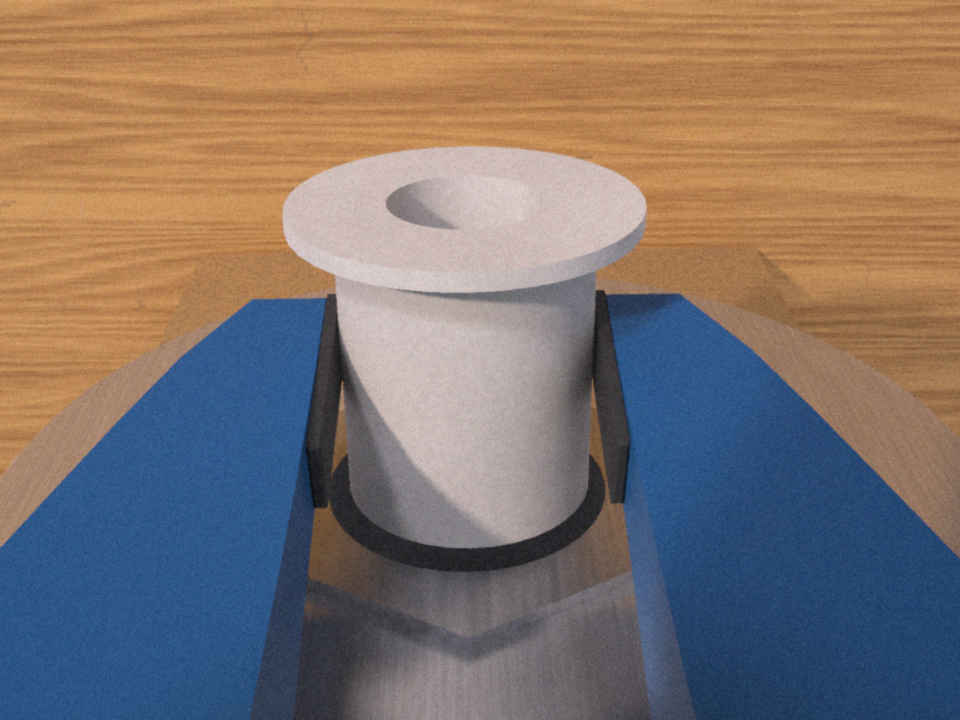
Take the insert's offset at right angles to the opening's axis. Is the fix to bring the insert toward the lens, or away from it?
Away from the lens, 1.0 mm.
